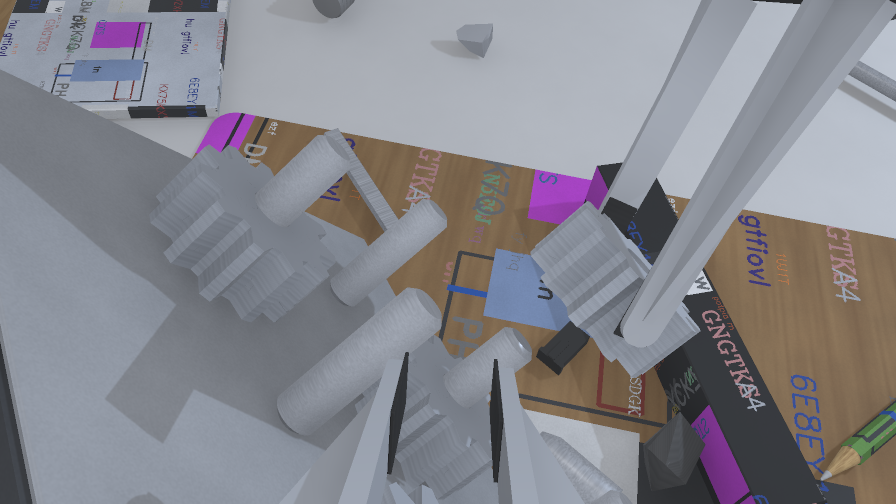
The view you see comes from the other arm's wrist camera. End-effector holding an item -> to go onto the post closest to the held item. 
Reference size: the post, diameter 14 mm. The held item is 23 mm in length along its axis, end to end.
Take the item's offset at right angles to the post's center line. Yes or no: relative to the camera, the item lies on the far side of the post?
Yes
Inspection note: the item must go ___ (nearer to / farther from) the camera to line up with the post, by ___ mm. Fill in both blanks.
Nearer to, 3.0 mm
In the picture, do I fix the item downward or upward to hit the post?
Fix it upward in the picture.
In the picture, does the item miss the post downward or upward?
It misses downward in the picture.
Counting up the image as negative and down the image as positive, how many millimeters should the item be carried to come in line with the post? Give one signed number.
-5.0 mm
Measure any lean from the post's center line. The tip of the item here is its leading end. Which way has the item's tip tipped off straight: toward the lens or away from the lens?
Away from the lens, by 3°.
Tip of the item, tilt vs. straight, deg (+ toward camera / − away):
-3°
